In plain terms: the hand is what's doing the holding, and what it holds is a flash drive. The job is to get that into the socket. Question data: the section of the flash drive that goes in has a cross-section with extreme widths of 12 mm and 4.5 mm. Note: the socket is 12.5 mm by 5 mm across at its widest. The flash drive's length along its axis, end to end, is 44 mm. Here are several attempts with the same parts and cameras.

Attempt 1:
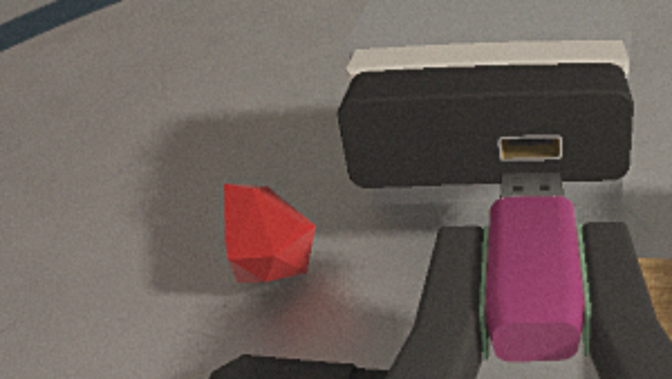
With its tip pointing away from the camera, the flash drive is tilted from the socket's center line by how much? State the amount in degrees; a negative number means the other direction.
0

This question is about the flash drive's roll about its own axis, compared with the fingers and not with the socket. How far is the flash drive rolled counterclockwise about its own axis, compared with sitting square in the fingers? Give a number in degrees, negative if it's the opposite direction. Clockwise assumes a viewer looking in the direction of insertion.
0

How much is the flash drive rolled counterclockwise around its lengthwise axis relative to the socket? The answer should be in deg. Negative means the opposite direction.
0
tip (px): (531, 181)
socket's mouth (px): (530, 148)

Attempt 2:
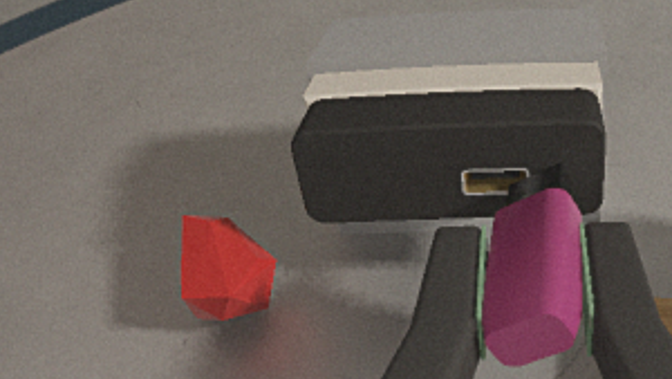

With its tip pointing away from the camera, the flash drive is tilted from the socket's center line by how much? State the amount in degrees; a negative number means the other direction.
0

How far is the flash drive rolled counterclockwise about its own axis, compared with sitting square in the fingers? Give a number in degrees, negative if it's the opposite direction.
28

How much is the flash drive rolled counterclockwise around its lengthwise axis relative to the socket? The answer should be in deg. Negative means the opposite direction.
28
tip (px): (539, 181)
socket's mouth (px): (495, 181)
